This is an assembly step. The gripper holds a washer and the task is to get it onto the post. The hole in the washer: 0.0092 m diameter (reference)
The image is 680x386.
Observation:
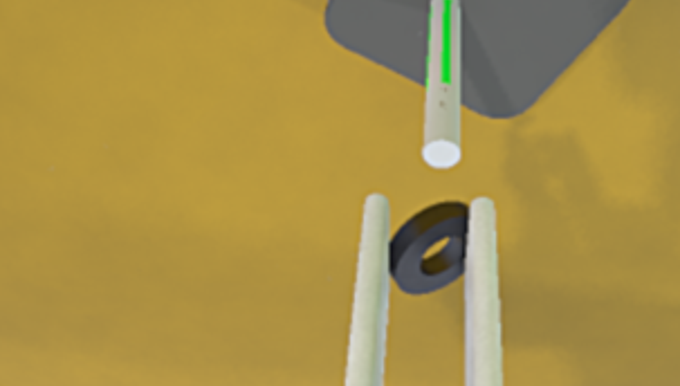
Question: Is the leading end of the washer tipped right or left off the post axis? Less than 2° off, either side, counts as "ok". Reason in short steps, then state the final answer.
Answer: Leading end at (429, 240)
10 mm back along its center line: (458, 278)
If it were straight, that would be at (428, 284)
The difference has a component of 30.8 px right
At about 5.87 px/mm, that's 30.8 / 5.87 = 5.2 mm
Its rear end leans asin(5.2 / 10) = 31° that way, so its leading end points left
Final answer: Left
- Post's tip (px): (441, 154)
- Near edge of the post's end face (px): (442, 140)
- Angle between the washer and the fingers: 32°
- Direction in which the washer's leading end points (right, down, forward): [-0.52, -0.70, 0.48]
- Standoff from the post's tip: 24.3 mm
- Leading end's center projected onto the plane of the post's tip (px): (432, 148)
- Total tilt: 32°
